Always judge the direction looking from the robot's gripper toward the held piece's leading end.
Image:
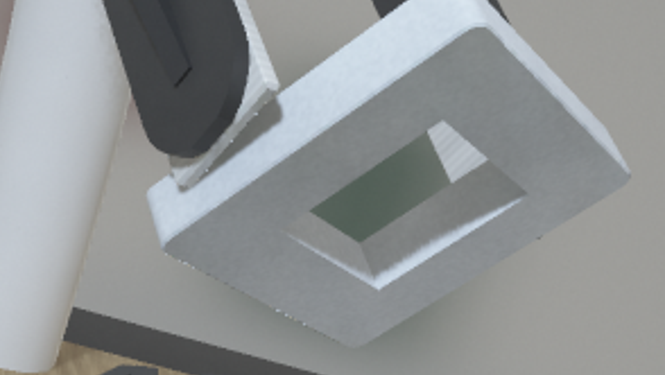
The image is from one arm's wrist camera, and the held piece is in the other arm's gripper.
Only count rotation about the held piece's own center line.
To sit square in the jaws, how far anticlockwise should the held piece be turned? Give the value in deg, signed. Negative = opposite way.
-17
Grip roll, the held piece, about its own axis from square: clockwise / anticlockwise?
Anticlockwise
